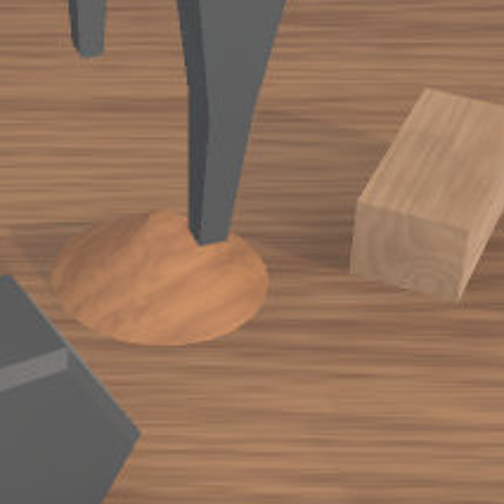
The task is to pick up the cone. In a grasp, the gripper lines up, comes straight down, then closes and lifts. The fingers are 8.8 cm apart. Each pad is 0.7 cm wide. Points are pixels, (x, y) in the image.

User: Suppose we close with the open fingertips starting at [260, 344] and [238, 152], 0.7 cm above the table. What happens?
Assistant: The fingers miss it, and close on air.
